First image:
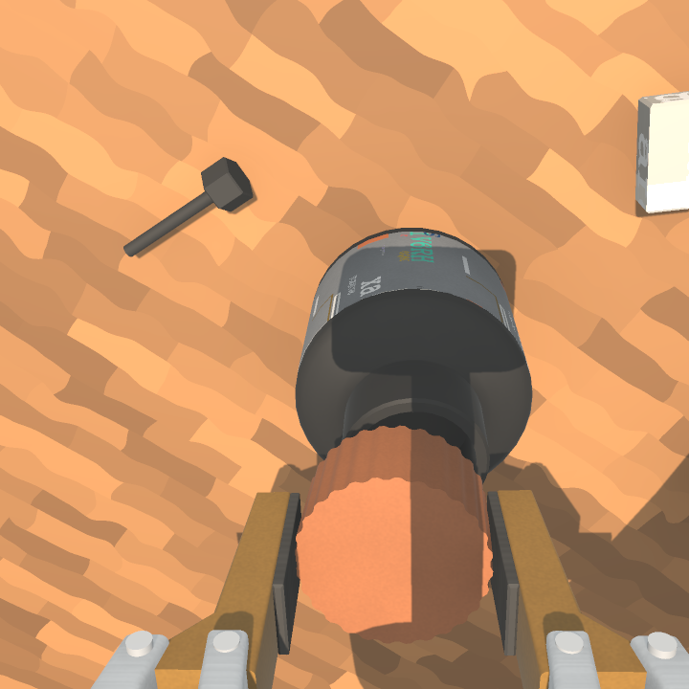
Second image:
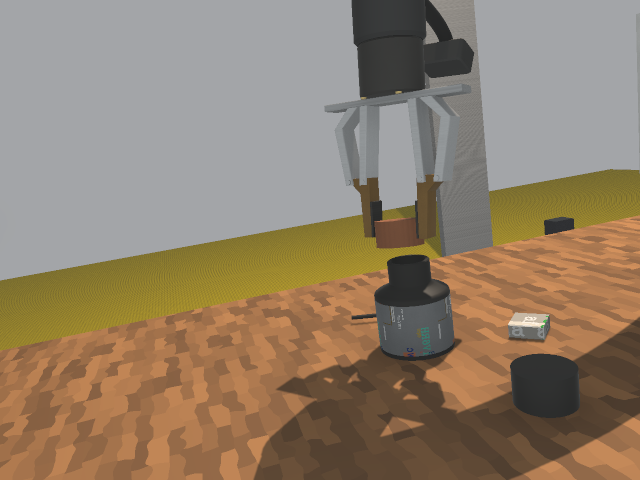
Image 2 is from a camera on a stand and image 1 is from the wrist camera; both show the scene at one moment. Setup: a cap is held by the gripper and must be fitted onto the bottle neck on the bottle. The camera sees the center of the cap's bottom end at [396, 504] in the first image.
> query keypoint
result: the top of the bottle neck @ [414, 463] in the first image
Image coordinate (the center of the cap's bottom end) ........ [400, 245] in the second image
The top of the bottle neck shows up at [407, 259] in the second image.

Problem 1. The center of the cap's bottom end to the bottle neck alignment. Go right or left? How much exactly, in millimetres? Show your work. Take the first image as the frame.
Leading end at [396, 504], bottle neck at [414, 463]
Gap along the axis ≈ 13.6 mm
Pushed straight on, it lands at [396, 470]
Its miss has a component of 18.1 px left
Scale that way ≈ 3.93 px/mm
Offset = 18.1 / 3.93 = 4.6 mm
Answer: right, 4.6 mm
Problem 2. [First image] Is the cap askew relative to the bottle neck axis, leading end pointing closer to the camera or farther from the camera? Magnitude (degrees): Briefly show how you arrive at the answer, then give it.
Leading end at [396, 504]
20 mm back along its center line: [392, 555]
If it were straight, that would be at [397, 563]
The difference has a component of 8.2 px closer to the camera
At about 3.48 px/mm, that's 8.2 / 3.48 = 2.4 mm
Its rear end leans asin(2.4 / 20) = 7° that way, so its leading end points farther from the camera
Answer: farther, 7°
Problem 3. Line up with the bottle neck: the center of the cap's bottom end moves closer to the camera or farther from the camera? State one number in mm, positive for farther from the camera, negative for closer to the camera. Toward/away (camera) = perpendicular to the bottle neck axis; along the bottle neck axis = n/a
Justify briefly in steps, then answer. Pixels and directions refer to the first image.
The first image: leading end at [396, 504], bottle neck at [414, 463]
The second image: leading end at [400, 245], bottle neck at [407, 259]
Let g be the gap along the axis, d the offset away from the first image's camera, and s the offset to the right in the first image
s ≈ -4.6 mm
In the first image it looks 9.8 mm out along the axis: 0.59 g + 0.8 d + 0.02 s = 9.8
In the second image it looks 13.2 mm out along the axis: 0.97 g - 0.21 d - 0.12 s = 13.2
Solving: g = 13.6 mm, d = 2.4 mm
Answer: -2.4
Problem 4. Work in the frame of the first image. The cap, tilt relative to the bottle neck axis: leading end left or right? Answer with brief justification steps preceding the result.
Leading end at [396, 504]
20 mm back along its center line: [392, 555]
If it were straight, that would be at [397, 563]
The difference has a component of 4.0 px left
At about 4.6 px/mm, that's 4.0 / 4.6 = 0.9 mm
Its rear end leans asin(0.9 / 20) = 3° that way, so its leading end points right
Answer: right
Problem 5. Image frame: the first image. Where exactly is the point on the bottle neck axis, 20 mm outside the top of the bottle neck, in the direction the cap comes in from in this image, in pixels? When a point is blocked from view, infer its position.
[416, 514]
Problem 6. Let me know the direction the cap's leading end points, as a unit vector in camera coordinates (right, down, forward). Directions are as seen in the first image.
[0.11, -0.36, 0.93]
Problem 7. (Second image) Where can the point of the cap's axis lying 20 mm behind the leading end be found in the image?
[398, 223]
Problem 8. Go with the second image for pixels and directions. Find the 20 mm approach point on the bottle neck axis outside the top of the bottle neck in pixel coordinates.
[405, 237]
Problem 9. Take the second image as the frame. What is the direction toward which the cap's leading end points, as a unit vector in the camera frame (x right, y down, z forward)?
[0.10, 0.99, 0.07]
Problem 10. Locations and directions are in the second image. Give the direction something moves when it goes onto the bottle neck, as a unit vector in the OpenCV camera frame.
[0.14, 0.97, 0.19]
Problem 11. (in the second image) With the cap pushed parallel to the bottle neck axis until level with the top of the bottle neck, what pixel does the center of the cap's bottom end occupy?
[402, 260]
